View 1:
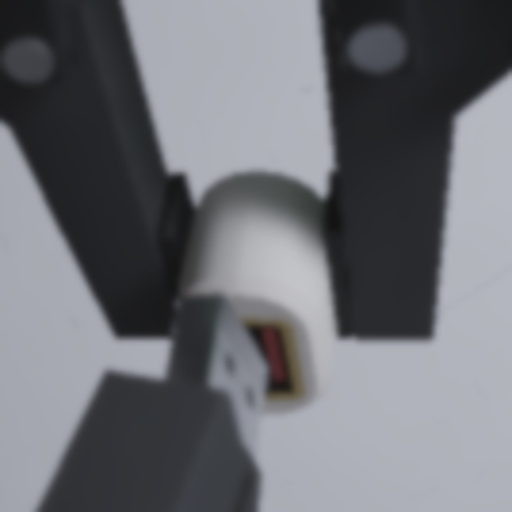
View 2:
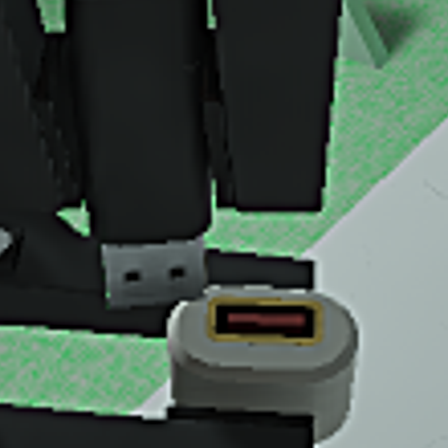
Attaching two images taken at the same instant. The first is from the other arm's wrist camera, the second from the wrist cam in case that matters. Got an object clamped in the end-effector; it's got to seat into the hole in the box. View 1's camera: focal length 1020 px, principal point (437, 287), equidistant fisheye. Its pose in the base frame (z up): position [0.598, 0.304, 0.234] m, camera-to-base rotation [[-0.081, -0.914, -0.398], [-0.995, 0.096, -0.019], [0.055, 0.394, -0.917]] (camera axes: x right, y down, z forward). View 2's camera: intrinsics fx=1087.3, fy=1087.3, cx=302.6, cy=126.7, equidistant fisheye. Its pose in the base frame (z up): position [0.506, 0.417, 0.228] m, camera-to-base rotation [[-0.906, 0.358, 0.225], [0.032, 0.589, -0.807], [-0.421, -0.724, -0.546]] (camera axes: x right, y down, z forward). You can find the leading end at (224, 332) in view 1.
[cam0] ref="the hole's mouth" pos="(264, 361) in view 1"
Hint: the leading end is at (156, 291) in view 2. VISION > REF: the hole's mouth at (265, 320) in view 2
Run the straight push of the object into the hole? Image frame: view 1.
No. Roll the object 11° clockwise, as seen from its rear end. Move the object 4.3 mm right and 12.8 mm to the far side. Then push it straight in.
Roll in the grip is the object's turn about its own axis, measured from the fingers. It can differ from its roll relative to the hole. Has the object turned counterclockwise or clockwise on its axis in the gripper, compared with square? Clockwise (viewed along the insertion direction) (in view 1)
counterclockwise
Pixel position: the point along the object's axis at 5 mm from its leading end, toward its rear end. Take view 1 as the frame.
(217, 377)
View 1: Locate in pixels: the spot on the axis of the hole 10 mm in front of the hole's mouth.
(255, 442)
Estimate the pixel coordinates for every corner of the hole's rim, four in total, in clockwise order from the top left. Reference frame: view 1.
(231, 325), (281, 325), (295, 394), (249, 393)
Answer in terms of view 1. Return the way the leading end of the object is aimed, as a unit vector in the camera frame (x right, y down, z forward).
[0.00, -0.78, 0.63]
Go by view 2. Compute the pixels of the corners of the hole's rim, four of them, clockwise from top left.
(216, 302), (315, 307), (314, 338), (214, 334)
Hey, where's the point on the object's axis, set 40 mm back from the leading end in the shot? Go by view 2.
(137, 24)
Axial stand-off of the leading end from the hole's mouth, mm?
6.3 mm
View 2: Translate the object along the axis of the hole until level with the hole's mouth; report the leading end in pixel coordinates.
(158, 323)
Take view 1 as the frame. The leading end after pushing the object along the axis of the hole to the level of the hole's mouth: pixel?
(233, 280)
